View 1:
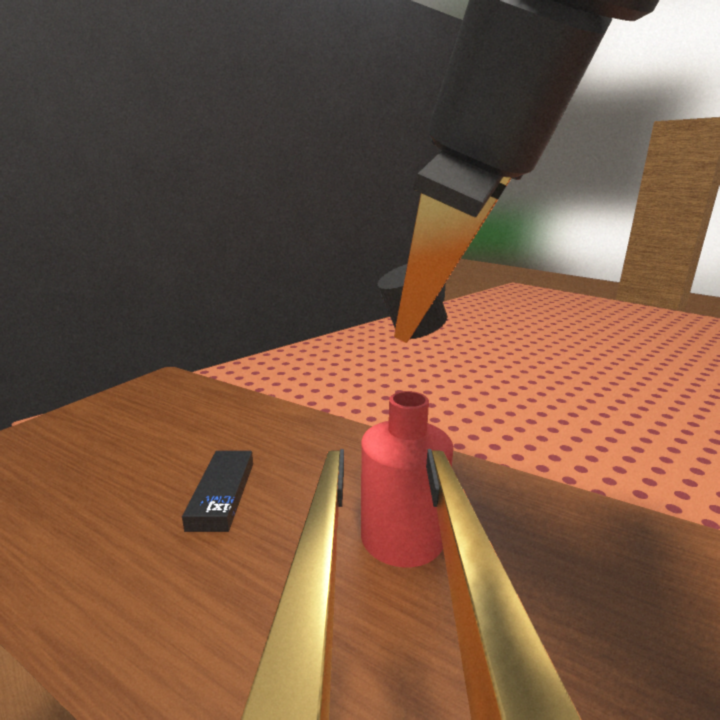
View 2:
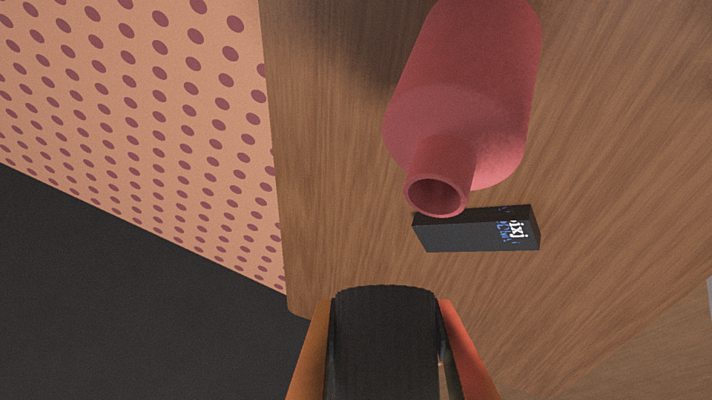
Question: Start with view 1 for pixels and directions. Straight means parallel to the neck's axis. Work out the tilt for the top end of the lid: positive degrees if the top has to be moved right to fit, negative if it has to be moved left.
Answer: +20.9°
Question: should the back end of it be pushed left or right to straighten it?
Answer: right
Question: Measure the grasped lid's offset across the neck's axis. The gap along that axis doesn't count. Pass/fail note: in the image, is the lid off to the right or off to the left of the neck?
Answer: Off to the right
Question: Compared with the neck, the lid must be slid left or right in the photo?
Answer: Left
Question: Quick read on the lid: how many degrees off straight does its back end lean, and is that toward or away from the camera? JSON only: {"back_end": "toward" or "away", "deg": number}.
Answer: {"back_end": "toward", "deg": 11.1}
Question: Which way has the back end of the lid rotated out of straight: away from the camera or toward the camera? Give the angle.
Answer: Toward the camera, 11.1°
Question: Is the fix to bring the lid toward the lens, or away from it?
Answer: Toward the lens, 3.9 mm.
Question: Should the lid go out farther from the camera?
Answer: No
